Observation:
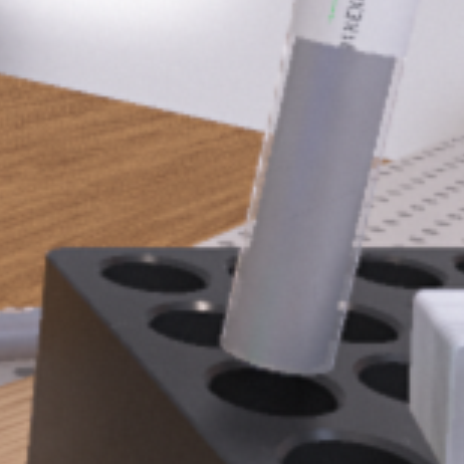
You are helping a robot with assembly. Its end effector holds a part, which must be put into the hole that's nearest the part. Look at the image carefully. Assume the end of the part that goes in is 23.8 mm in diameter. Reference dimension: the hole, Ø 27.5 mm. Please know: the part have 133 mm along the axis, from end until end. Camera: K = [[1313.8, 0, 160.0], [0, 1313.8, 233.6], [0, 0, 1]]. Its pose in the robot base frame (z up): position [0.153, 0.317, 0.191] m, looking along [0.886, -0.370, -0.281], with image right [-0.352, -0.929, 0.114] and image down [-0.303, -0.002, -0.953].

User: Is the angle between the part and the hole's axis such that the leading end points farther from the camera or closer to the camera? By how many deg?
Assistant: closer, 3.5°
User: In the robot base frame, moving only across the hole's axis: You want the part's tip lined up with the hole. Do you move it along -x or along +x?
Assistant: +x
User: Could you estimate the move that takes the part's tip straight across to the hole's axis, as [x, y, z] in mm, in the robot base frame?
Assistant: [1.8, -1.6, 0.0]
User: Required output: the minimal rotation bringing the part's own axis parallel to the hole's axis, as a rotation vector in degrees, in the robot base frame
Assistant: [-5, -1, 0]
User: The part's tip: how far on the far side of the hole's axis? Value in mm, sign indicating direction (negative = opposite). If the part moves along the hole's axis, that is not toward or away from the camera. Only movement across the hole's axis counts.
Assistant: -2.3
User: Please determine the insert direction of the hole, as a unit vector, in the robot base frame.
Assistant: [0.00, 0.00, -1.00]
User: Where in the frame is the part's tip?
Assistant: (275, 357)
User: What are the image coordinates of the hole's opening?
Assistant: (274, 386)
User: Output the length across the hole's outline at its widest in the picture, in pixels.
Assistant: 130 px
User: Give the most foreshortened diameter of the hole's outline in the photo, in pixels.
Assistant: 49 px
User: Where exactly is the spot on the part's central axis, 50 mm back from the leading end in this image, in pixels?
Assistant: (328, 123)
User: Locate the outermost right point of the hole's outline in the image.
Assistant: (338, 396)
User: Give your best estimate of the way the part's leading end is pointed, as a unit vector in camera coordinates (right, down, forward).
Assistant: [-0.19, 0.95, 0.23]
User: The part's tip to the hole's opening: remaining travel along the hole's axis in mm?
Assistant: 7.4 mm
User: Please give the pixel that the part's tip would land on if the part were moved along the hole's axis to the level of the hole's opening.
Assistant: (270, 390)
